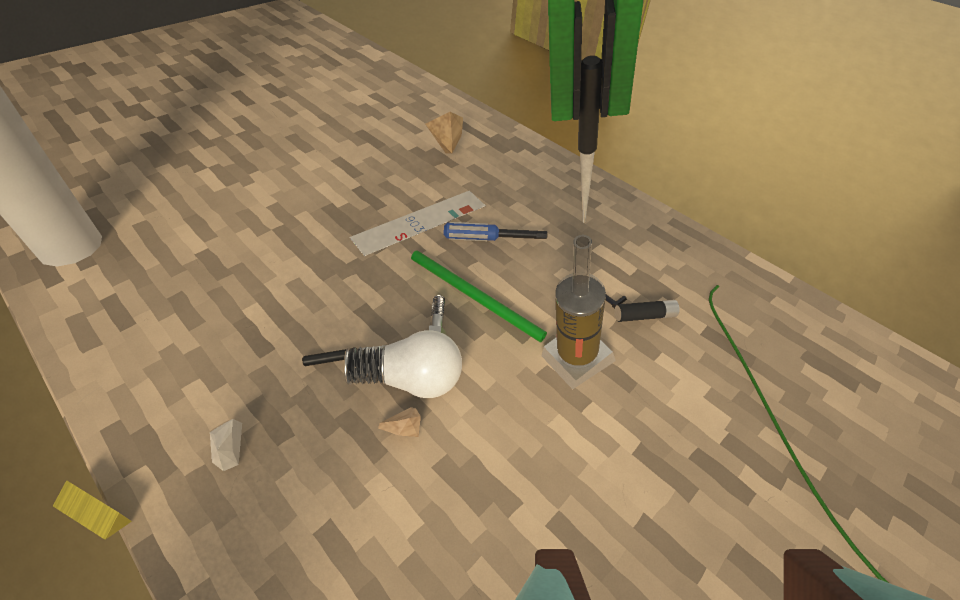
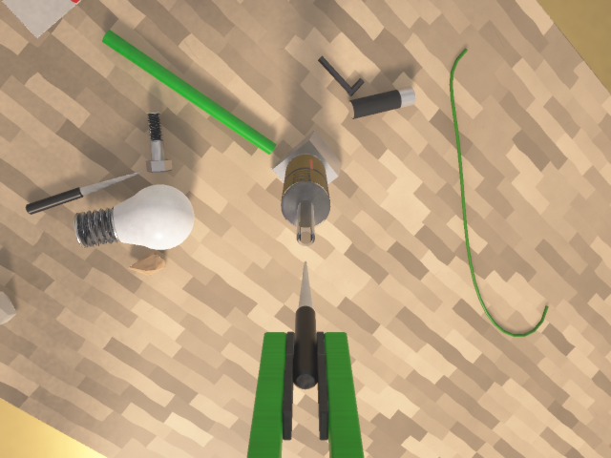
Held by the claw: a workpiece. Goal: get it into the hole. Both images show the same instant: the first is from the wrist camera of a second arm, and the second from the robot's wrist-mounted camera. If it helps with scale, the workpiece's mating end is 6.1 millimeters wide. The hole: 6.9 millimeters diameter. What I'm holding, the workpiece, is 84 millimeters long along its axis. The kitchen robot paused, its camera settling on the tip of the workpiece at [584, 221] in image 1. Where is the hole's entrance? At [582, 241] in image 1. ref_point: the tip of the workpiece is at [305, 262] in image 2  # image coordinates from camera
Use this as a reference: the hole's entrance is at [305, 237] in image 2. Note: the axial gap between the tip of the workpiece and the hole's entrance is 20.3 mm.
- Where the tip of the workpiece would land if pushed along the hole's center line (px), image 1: [582, 247]
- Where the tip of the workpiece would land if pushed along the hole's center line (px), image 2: [305, 244]
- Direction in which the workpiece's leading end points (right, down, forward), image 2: [0.00, -0.37, 0.93]
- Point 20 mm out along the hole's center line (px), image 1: [583, 216]
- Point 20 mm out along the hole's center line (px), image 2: [305, 254]
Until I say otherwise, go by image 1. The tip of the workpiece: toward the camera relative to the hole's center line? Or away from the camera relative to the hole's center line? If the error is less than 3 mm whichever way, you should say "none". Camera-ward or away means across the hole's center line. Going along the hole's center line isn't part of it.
Toward
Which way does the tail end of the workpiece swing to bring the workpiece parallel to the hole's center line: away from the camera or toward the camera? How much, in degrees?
0°
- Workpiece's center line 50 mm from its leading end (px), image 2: [305, 320]
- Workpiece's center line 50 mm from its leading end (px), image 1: [587, 139]
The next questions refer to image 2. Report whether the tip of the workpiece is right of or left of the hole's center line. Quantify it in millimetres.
Left, 0.1 mm
